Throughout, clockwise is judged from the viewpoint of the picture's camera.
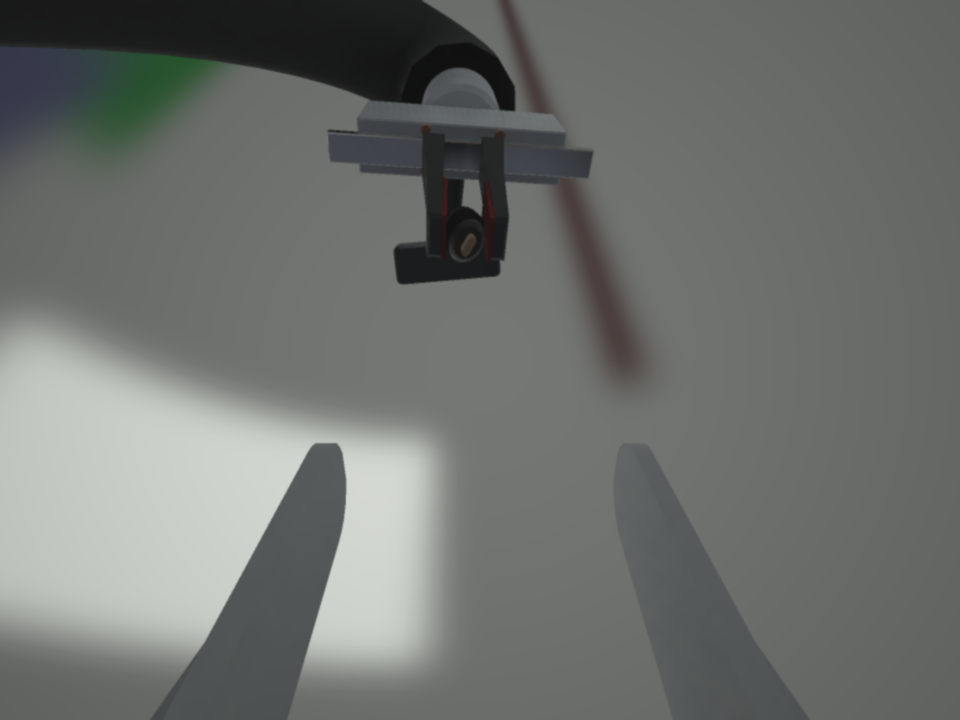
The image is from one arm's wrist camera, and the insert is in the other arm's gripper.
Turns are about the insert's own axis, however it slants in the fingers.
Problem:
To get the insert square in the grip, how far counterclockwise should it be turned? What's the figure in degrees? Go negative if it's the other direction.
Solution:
28
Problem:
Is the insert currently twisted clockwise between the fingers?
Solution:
yes
